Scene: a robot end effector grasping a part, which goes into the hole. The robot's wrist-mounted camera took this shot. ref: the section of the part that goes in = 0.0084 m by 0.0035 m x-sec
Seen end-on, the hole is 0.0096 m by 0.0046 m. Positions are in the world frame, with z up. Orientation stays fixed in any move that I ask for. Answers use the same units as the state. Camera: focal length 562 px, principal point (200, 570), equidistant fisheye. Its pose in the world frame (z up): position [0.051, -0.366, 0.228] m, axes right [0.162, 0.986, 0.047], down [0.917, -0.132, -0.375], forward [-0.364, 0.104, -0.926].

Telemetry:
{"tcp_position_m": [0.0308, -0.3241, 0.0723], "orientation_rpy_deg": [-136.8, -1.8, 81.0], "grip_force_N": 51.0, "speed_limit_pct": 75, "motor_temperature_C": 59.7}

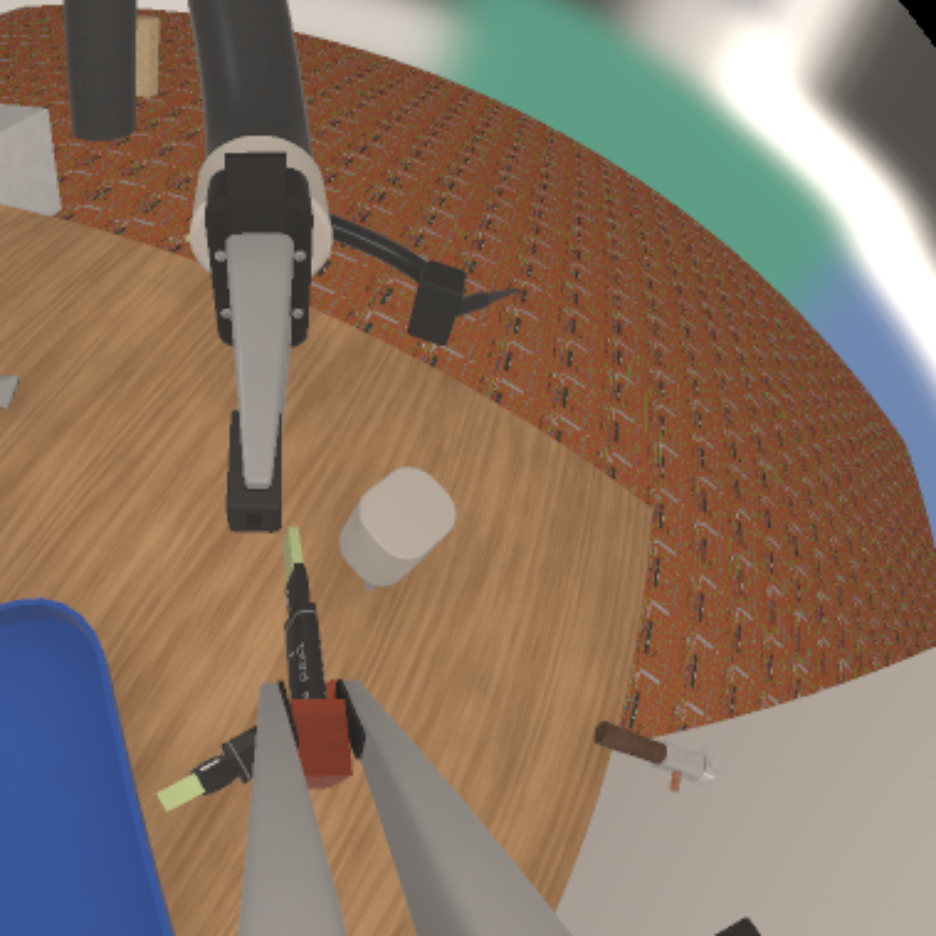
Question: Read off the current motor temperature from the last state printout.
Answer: 59.7 C
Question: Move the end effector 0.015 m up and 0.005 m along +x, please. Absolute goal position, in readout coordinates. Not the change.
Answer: [0.0358, -0.3241, 0.0873]
